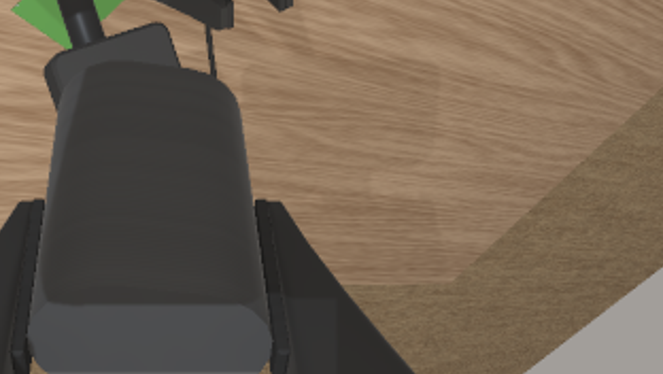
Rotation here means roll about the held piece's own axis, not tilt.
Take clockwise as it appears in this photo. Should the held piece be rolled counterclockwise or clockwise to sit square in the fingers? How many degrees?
Counterclockwise, 9°
